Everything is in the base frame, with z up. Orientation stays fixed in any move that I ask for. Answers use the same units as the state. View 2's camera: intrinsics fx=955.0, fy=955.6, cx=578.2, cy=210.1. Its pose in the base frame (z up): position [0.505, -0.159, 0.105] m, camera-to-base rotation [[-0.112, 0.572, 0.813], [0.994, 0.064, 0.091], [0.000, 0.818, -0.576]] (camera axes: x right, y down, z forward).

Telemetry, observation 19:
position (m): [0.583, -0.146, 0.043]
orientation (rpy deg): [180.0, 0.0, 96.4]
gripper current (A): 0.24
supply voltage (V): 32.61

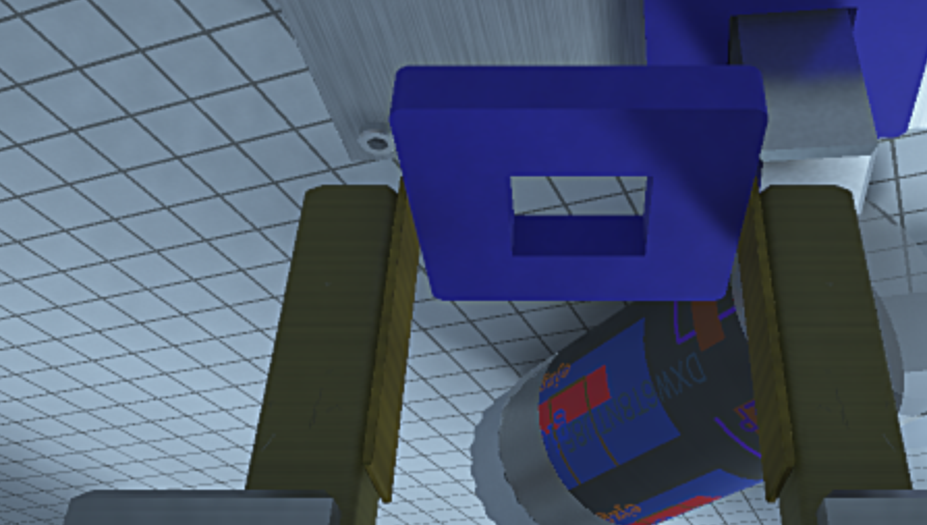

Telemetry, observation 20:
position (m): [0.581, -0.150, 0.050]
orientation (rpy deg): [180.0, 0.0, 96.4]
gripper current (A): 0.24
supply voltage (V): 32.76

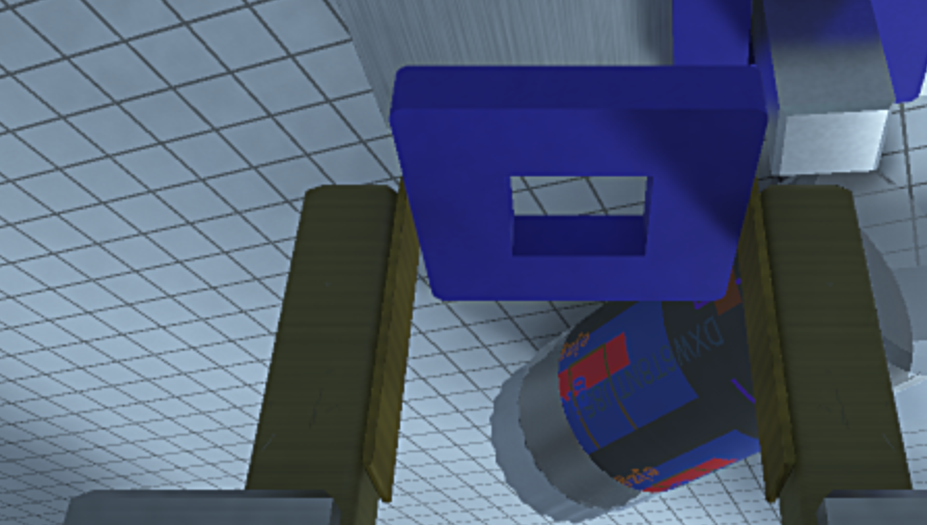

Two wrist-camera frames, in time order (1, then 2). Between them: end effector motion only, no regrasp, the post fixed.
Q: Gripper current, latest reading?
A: 0.24 A

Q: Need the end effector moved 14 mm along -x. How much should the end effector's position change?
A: [-0.014, 0.000, 0.000]

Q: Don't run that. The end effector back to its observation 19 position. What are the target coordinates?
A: [0.583, -0.146, 0.043]
